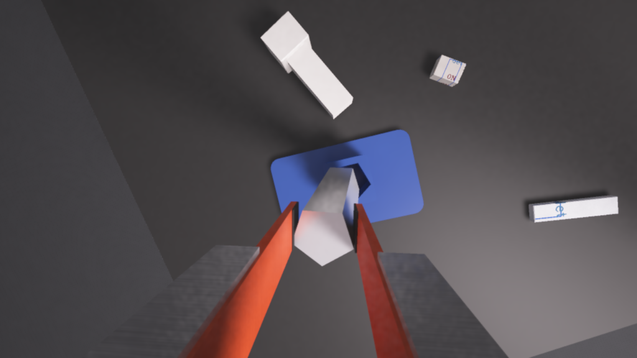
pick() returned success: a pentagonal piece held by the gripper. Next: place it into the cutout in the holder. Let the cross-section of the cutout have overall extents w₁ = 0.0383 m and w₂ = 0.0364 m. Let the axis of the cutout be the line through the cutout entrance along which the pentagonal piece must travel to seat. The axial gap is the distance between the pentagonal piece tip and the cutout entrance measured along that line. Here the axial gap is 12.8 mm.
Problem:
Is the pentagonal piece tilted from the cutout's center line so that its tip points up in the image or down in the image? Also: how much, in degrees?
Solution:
up, 9.9°

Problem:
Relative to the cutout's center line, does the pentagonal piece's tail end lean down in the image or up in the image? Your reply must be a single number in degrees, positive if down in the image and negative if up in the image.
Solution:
9.9

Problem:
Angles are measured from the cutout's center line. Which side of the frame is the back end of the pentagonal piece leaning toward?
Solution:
Left

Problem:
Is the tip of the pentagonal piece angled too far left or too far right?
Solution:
Too far right

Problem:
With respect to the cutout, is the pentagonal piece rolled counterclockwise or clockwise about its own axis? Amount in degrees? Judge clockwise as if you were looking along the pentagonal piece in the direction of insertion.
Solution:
clockwise, 14.6°

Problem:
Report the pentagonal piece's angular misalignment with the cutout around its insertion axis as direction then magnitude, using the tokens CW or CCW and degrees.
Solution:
CW 14.6

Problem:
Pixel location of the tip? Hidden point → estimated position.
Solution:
(340, 182)

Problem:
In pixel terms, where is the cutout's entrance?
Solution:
(349, 182)

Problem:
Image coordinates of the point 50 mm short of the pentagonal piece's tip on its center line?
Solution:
(334, 202)

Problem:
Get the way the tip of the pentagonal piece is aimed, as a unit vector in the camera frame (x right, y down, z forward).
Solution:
[0.18, -0.25, 0.95]

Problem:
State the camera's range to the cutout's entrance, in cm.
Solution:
23.5 cm

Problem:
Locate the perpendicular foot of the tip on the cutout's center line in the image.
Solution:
(350, 184)

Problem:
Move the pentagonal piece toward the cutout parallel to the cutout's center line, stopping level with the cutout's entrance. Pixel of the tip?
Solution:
(340, 181)
